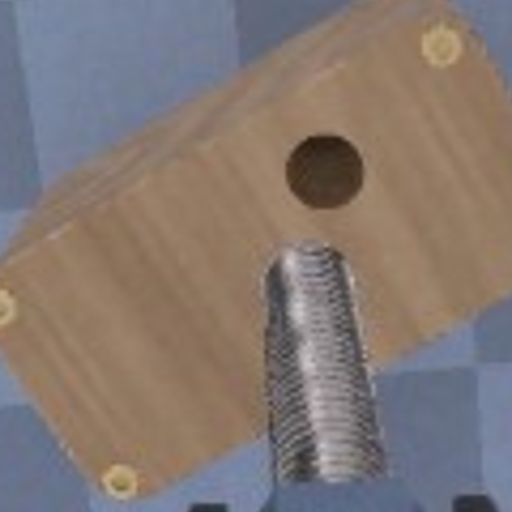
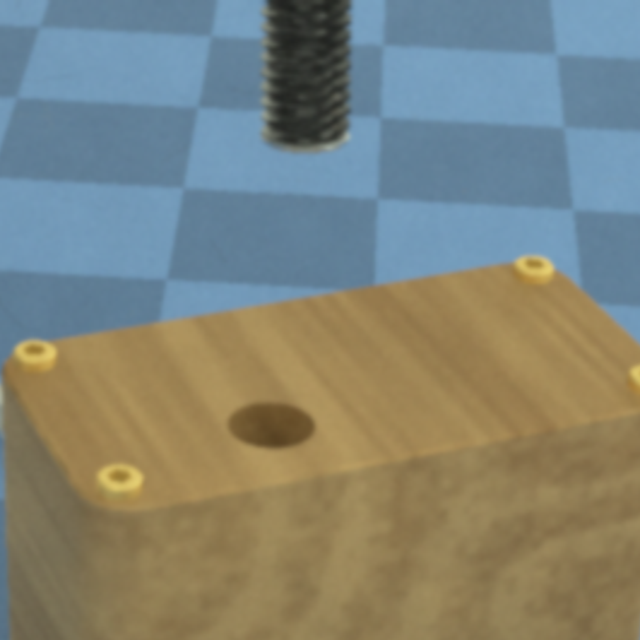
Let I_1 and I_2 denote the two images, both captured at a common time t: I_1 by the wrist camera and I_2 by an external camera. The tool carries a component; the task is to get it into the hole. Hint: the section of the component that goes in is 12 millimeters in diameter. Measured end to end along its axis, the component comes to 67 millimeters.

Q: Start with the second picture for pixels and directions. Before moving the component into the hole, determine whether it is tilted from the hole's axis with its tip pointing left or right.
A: right
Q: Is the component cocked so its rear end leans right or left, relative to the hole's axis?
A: left
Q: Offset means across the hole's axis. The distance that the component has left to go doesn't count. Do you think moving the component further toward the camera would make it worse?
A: No
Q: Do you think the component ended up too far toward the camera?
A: No
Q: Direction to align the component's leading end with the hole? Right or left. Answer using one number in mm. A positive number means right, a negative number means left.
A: -2.7
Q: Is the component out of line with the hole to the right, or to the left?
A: right
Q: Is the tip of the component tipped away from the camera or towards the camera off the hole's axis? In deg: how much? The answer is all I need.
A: towards, 8°
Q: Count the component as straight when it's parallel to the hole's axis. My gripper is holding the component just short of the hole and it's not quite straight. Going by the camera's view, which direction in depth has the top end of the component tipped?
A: Away from the camera
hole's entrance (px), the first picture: (325, 172)
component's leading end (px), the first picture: (308, 281)
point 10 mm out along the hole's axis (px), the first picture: (325, 189)
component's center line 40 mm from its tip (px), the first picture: (328, 466)
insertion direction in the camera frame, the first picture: [0.00, -0.27, 0.96]
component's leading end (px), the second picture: (305, 140)
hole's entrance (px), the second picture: (271, 425)
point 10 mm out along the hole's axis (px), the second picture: (274, 362)
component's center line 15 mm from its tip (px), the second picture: (306, 24)
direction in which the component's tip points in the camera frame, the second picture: [0.01, 0.88, 0.47]
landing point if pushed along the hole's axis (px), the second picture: (291, 414)
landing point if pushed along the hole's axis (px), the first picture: (310, 192)
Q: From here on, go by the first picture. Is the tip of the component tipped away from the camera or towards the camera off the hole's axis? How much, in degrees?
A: towards, 8°
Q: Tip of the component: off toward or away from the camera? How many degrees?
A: Toward, 8°
